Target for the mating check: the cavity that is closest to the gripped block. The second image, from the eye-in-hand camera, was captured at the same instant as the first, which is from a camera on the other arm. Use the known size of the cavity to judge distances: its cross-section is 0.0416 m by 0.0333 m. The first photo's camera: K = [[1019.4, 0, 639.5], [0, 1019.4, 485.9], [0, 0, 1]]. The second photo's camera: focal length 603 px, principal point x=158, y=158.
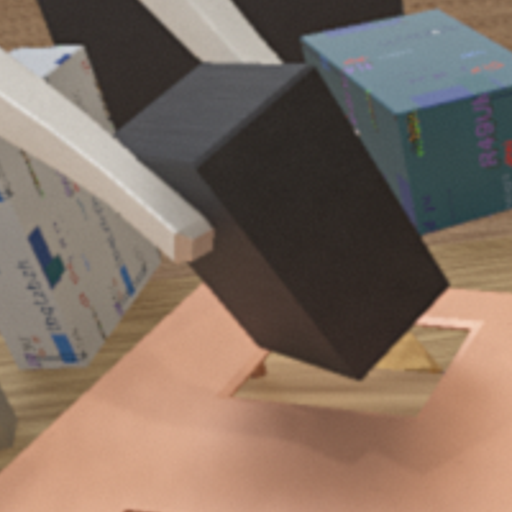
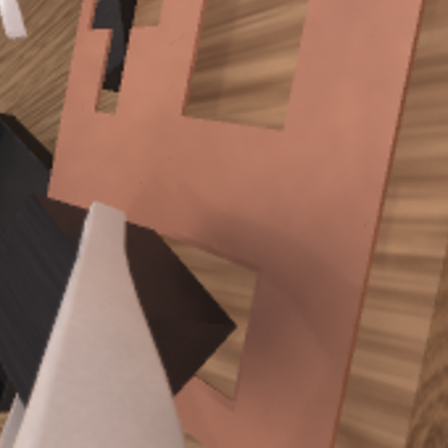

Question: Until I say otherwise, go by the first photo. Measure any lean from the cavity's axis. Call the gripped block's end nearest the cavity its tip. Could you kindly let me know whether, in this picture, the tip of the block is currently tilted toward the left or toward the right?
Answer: The tip is tilted toward the right.

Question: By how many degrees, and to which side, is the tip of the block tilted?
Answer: 20° to the right

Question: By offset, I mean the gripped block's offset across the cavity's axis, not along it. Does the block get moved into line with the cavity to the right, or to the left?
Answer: left

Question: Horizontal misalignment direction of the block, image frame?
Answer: right

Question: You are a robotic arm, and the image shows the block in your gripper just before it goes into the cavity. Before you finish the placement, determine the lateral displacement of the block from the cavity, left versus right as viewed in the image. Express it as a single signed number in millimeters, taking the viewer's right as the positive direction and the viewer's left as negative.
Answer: +2 mm

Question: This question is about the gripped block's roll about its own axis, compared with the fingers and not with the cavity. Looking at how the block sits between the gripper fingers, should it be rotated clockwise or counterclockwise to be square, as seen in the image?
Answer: Counterclockwise

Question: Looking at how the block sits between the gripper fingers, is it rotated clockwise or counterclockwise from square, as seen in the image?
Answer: Clockwise

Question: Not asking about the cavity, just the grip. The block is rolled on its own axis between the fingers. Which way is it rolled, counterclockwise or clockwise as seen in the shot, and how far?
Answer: Clockwise, 7°

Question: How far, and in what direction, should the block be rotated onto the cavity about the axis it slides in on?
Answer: 25 degrees counterclockwise
